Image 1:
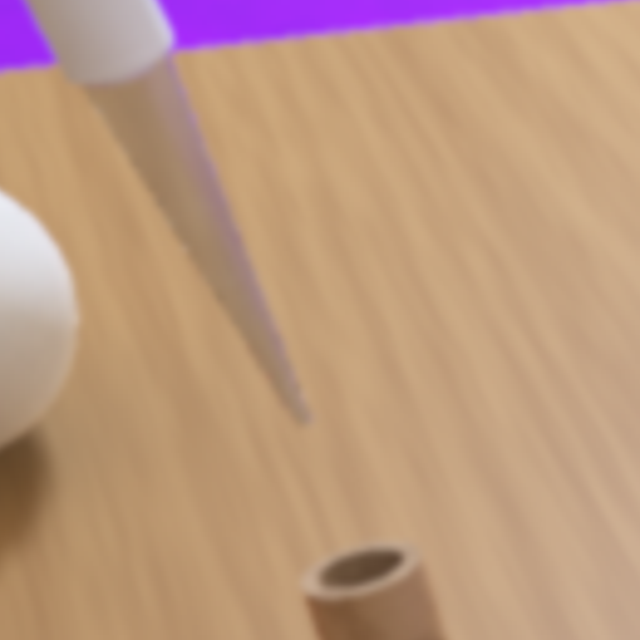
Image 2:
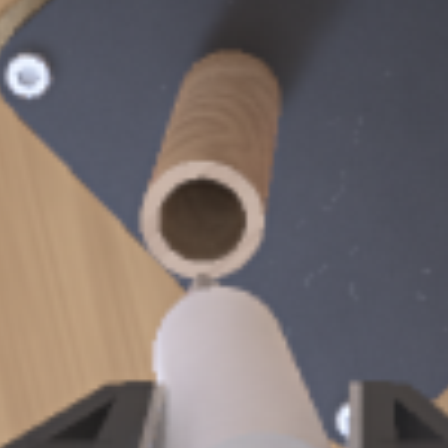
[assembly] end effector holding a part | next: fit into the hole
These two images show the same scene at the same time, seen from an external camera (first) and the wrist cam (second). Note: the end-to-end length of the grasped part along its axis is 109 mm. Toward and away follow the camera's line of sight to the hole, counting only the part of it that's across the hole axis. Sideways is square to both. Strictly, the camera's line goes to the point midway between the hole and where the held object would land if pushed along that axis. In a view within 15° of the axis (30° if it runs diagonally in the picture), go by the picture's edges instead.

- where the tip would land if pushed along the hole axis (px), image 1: (351, 566)
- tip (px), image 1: (304, 421)
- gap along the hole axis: 18 mm

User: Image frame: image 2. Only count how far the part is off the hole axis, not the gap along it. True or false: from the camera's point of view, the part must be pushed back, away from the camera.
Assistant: False

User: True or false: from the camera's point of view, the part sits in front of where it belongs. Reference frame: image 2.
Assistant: False

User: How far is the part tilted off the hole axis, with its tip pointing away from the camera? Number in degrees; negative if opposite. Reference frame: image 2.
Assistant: 12

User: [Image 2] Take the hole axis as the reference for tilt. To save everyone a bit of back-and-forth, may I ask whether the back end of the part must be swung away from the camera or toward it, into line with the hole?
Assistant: Away
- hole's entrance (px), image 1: (361, 568)
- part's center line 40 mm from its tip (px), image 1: (142, 102)
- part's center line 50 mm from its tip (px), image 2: (221, 360)
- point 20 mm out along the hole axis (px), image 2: (189, 275)

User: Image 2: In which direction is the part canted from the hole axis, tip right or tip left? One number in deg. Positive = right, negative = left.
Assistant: -3

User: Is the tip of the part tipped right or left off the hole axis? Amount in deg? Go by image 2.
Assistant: left, 3°
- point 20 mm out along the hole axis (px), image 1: (309, 409)
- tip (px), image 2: (202, 281)
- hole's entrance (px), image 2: (202, 220)
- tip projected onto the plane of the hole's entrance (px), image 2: (213, 230)

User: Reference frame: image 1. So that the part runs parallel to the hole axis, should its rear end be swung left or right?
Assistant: right

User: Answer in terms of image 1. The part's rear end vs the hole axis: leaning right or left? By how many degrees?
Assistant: left, 8°
